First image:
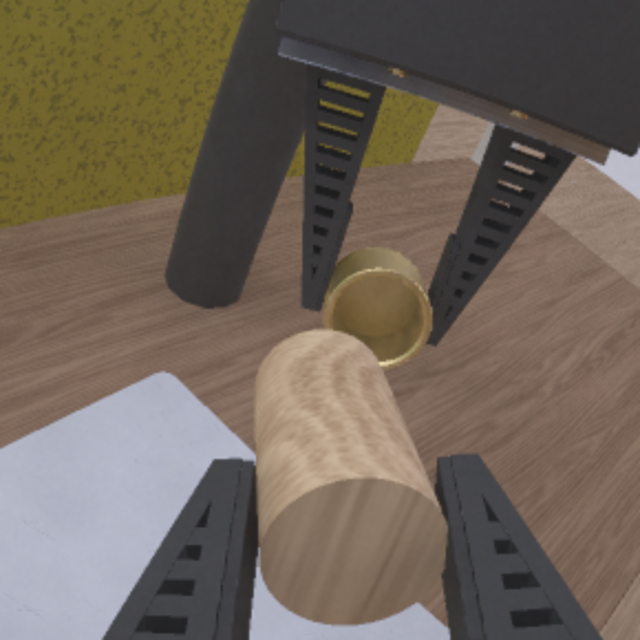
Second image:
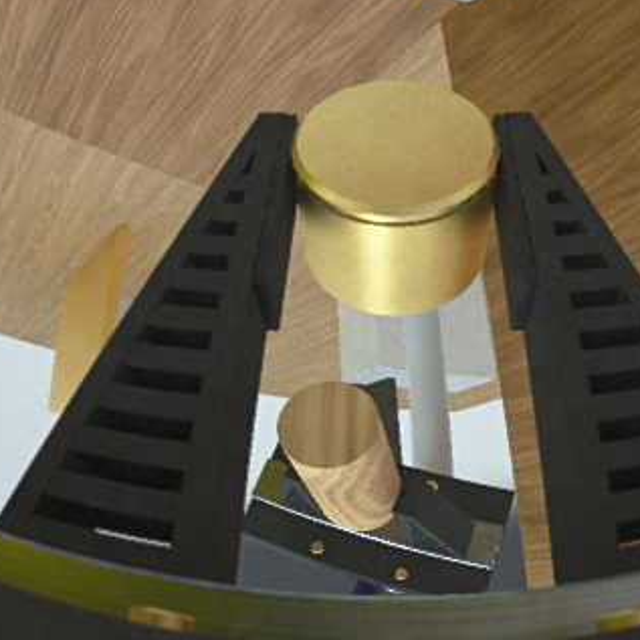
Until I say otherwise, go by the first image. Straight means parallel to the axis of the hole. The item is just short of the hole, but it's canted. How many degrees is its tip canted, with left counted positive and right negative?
+7°
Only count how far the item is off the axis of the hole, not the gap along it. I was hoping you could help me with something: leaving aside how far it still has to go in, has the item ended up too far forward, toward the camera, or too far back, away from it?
forward
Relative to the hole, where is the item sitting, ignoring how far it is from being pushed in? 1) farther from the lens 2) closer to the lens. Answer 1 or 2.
2
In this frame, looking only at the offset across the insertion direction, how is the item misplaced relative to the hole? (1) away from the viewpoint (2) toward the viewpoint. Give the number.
2
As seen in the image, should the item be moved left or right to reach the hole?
Right
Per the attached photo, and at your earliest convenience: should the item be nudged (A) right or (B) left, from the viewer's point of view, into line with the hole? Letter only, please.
A
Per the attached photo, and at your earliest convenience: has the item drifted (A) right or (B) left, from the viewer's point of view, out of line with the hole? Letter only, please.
B
